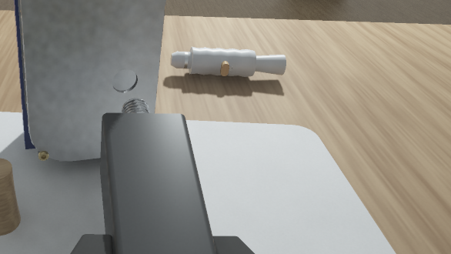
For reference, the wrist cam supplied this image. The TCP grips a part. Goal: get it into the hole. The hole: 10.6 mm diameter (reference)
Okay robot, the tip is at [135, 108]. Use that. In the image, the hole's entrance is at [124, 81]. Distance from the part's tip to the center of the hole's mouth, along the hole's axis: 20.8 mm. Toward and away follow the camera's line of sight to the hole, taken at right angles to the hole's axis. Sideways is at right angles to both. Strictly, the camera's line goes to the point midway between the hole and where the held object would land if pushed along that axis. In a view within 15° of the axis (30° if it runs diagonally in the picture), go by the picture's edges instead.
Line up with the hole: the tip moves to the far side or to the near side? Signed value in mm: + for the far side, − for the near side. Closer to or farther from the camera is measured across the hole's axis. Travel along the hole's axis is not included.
0.9
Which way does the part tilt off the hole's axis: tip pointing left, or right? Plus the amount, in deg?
right, 11.0°
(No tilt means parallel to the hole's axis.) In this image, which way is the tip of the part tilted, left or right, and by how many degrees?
Right, 11.0 degrees
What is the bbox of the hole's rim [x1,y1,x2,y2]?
[112, 69, 137, 92]
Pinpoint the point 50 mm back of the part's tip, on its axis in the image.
[151, 215]
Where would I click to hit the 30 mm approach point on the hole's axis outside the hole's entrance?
[147, 122]
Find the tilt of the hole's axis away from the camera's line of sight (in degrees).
32.8°
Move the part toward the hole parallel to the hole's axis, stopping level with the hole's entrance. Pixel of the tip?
[120, 81]
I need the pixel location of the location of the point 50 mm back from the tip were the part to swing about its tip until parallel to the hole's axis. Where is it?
[188, 208]
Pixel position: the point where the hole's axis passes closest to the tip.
[140, 108]
